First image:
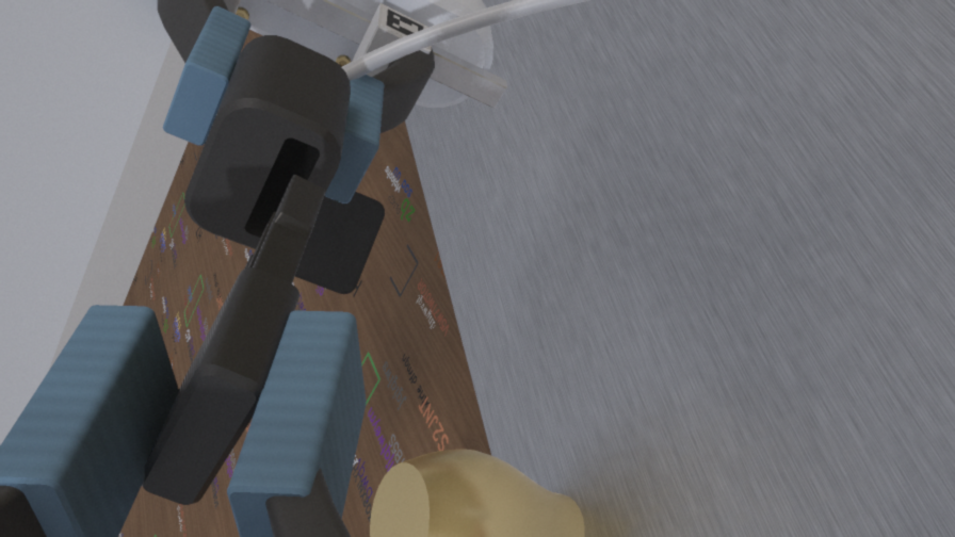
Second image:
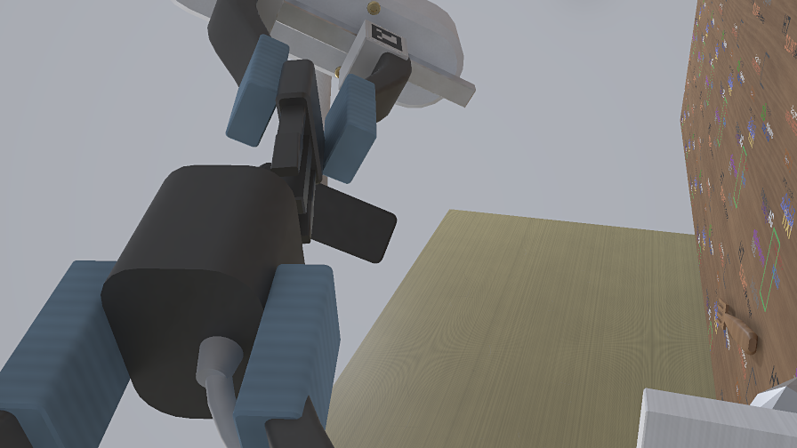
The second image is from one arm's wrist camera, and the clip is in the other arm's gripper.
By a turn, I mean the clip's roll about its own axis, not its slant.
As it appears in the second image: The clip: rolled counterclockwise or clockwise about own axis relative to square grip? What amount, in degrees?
counterclockwise, 31 degrees
